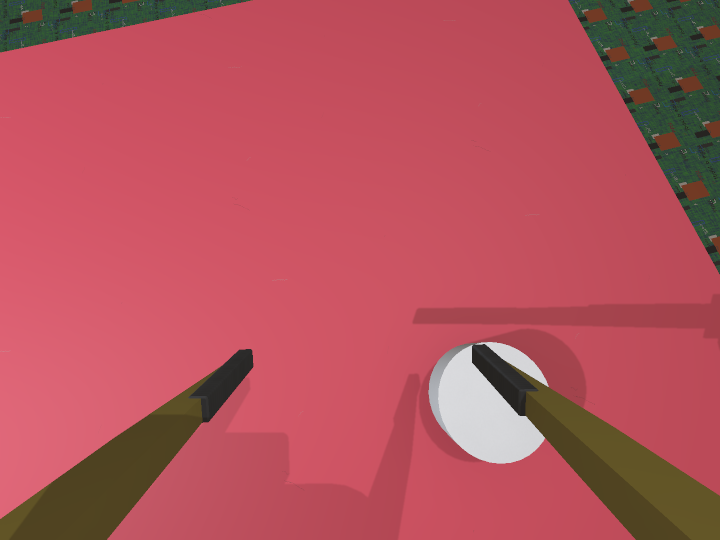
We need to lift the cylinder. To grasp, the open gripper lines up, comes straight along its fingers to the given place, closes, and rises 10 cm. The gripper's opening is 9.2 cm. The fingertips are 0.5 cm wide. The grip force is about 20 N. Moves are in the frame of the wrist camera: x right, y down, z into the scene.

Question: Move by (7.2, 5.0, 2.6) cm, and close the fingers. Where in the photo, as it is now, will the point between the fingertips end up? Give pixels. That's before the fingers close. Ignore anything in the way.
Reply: (505, 441)

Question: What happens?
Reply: The fingers miss it, and close on air.
